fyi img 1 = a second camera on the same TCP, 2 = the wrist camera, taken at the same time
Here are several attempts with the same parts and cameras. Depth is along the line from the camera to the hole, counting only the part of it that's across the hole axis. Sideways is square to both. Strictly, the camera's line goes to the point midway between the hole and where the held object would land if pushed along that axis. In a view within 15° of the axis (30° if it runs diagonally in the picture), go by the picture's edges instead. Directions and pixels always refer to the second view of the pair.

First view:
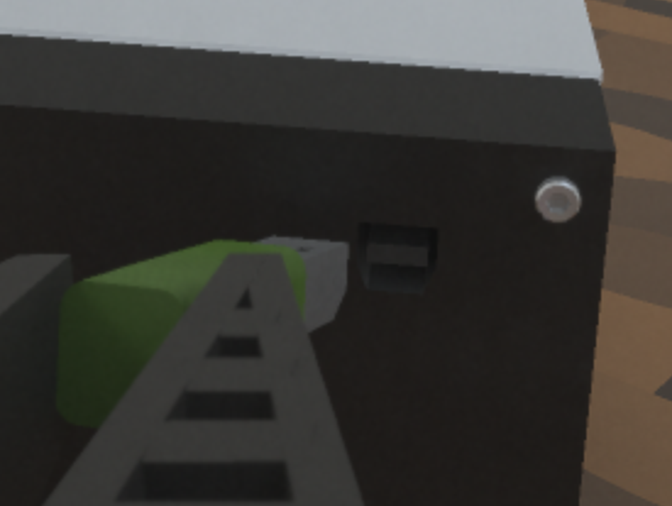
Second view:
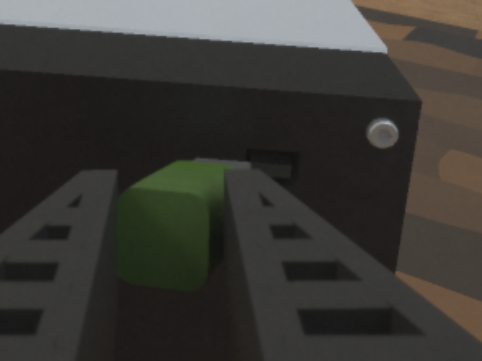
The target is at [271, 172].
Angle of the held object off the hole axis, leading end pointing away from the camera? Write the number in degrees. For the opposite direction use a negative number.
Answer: 22
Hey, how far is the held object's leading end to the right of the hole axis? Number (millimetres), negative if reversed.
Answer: -7.4
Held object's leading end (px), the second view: [223, 185]
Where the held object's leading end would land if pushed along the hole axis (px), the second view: [220, 161]

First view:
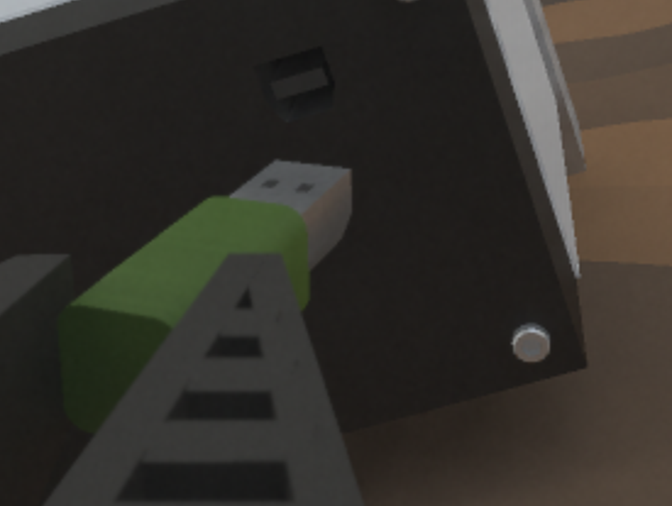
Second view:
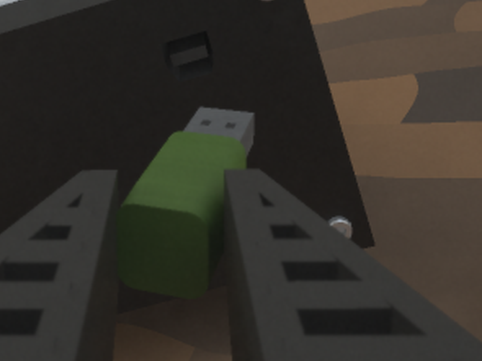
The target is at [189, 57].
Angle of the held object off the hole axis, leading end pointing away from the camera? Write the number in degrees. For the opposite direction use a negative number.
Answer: 5
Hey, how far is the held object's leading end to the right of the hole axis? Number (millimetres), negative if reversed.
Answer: 4.6
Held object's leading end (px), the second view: [226, 133]
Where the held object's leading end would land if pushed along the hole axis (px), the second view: [218, 77]

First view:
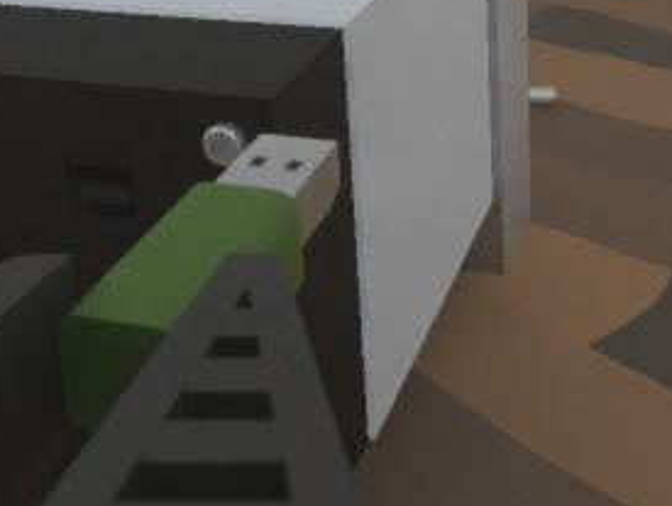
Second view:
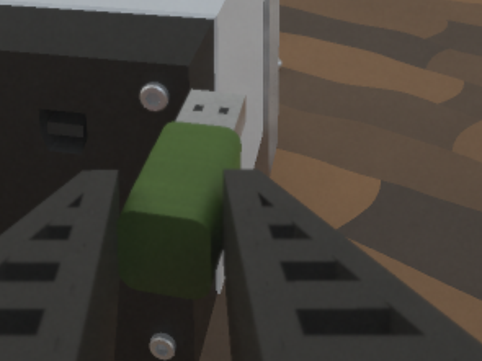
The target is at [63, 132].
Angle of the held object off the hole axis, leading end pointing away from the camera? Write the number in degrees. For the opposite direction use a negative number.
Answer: 0
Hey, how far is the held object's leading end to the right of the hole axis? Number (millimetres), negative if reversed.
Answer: 19.3
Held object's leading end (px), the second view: [218, 113]
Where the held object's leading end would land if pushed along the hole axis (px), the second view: [225, 95]

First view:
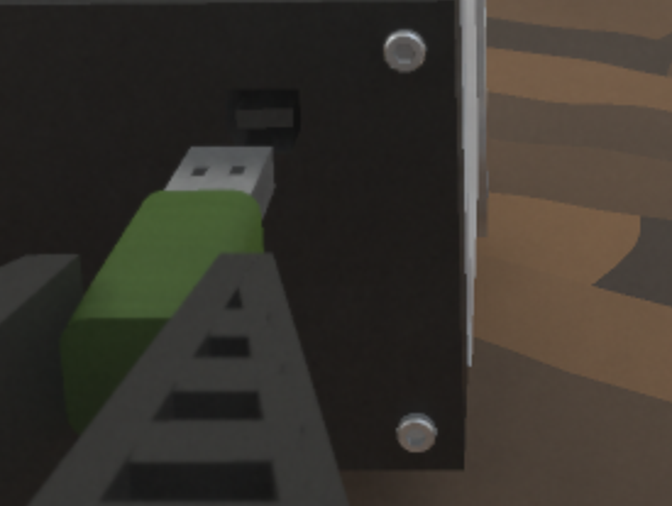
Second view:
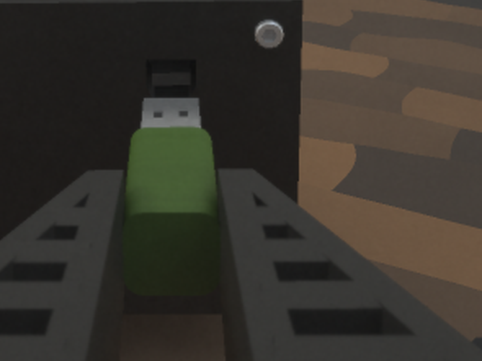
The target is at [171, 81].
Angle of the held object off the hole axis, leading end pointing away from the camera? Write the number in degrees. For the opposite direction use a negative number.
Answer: 0
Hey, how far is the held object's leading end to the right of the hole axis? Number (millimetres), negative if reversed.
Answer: 0.0
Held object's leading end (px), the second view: [171, 120]
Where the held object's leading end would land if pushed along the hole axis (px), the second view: [171, 81]

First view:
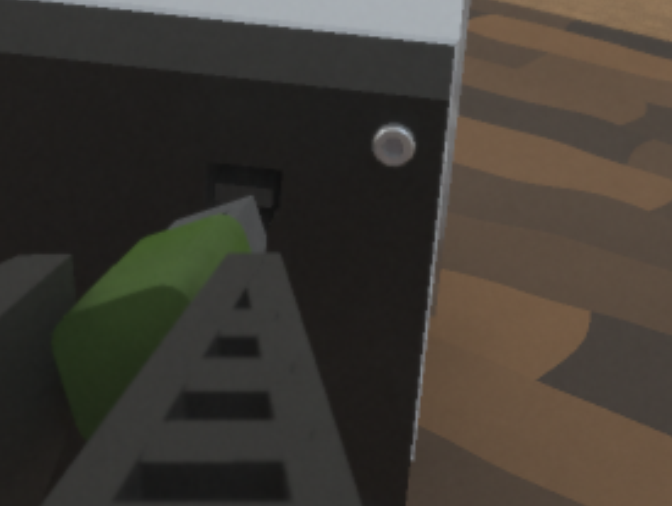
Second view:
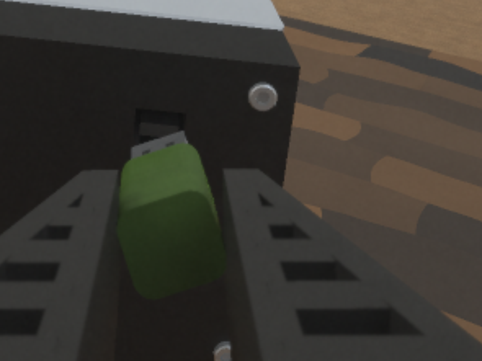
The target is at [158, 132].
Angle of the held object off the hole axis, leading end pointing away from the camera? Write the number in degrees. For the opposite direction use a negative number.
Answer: 11
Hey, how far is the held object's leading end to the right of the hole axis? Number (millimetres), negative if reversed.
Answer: 1.1
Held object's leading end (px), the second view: [165, 161]
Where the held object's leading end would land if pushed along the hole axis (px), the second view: [165, 126]

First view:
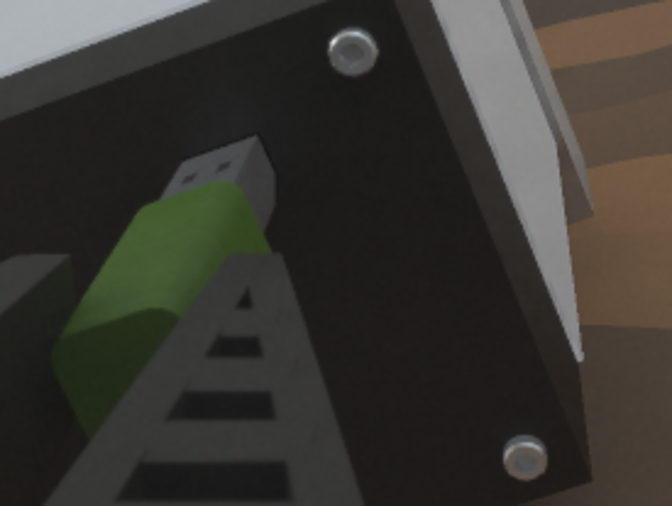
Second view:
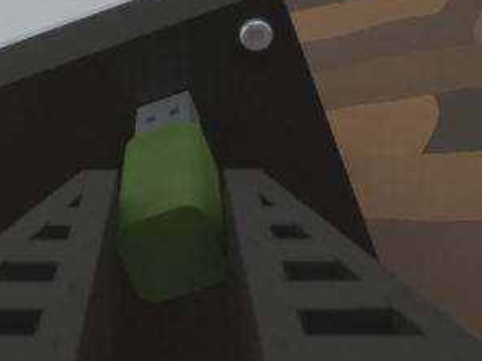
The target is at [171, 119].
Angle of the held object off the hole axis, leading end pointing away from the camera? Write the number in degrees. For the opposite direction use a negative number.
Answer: 0
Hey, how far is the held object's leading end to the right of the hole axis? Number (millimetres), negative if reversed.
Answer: 0.0
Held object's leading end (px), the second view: [171, 120]
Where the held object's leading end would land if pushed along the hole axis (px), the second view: [171, 119]
